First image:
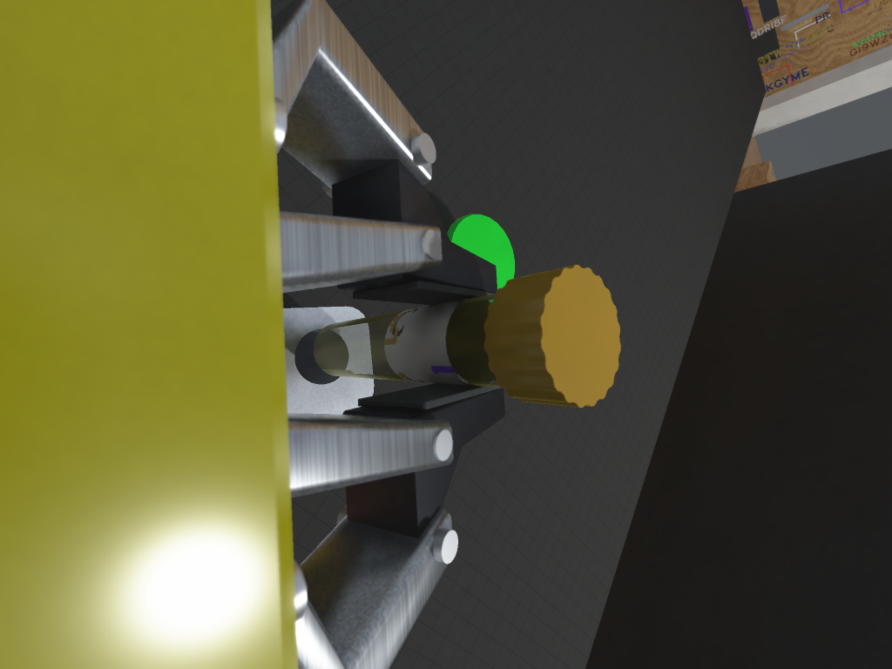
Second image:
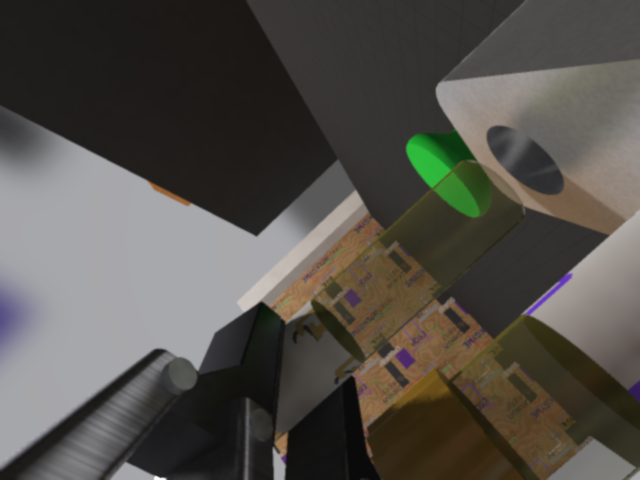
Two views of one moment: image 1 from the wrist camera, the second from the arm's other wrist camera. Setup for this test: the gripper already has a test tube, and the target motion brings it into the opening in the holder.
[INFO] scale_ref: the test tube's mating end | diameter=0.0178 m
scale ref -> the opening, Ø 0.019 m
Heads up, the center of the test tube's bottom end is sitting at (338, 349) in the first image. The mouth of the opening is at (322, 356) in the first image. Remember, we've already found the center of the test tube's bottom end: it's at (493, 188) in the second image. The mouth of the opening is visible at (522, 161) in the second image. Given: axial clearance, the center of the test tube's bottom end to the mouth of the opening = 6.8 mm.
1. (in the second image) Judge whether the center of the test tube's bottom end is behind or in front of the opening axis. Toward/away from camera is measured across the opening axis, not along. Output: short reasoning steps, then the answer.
The second image: tip at (493, 188), opening at (522, 161)
The first image: tip at (338, 349), opening at (322, 356)
Let g be the gap along the axis, d the offset away from the second image's camera, and s the offset downward in the second image
s ≈ 0.1 mm
In the second image it looks 7.6 mm out along the axis: 0.92 g + 0.39 d = 7.6
In the first image it looks -2.2 mm across the axis (down is positive): -0.62 d - 0.78 s = -2.2
Solving: g = 6.8 mm, d = 3.4 mm
Answer: Behind
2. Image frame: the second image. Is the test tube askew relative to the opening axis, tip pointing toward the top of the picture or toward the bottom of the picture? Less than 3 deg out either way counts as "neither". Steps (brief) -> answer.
Tip at (493, 188)
50 mm back along its center line: (323, 343)
If it were straight, that would be at (323, 344)
The difference has a component of 1.1 px toward the top of the picture
At about 4.6 px/mm, that's 1.1 / 4.6 = 0.2 mm
Its back end leans asin(0.2 / 50) = 0° that way
Answer: neither
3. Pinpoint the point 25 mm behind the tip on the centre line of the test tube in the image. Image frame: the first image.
(375, 347)
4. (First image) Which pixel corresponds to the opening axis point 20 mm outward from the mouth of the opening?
(348, 355)
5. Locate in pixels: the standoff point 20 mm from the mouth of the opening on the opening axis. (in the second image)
(449, 228)
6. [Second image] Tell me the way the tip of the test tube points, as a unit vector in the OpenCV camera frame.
[0.73, -0.68, -0.07]
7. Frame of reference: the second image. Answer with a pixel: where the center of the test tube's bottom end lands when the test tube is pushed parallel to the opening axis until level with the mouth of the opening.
(517, 166)
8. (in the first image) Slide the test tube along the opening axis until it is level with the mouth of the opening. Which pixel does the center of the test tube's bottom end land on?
(330, 349)
